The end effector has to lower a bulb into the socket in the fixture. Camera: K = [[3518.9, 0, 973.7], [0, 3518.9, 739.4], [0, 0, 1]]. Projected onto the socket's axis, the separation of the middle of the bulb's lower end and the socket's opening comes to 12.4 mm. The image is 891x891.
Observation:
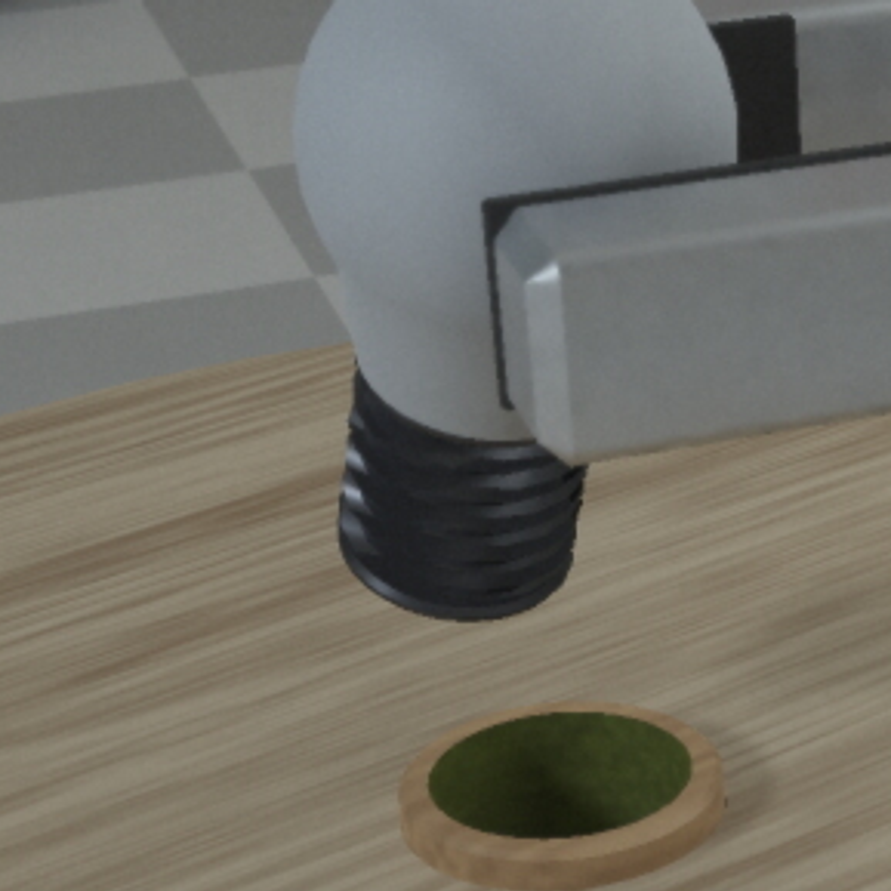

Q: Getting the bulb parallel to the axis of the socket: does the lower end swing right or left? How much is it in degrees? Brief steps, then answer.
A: Lower end at (453, 548)
30 mm back along its center line: (519, 120)
If it were straight, that would be at (403, 45)
The difference has a component of 108.9 px right
At about 18.95 px/mm, that's 108.9 / 18.95 = 5.7 mm
Its top leans asin(5.7 / 30) = 11° that way, so its lower end points left
Answer: right, 11°
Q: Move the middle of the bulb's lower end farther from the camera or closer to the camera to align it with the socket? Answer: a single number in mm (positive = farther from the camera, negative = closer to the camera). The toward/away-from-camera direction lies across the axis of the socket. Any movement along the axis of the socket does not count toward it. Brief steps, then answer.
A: Lower end at (453, 548), socket at (560, 773)
Gap along the axis ≈ 12.4 mm
Pushed straight in, it lands at (472, 735)
Its miss has a component of 45.6 px farther from the camera
Scale that way ≈ 7.98 px/mm
Offset = 45.6 / 7.98 = 5.7 mm
Answer: -5.7
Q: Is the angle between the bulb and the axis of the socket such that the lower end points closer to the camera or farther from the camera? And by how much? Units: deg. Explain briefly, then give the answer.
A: If it were straight, the bulb would be seen about 65° from end-on
It's seen about 49° from end-on
Its top leans 65 - 49 = 16° closer to the camera, so its lower end points farther from the camera
Answer: farther, 16°
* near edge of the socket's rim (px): (568, 838)
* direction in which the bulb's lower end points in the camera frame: [-0.21, 0.71, 0.67]
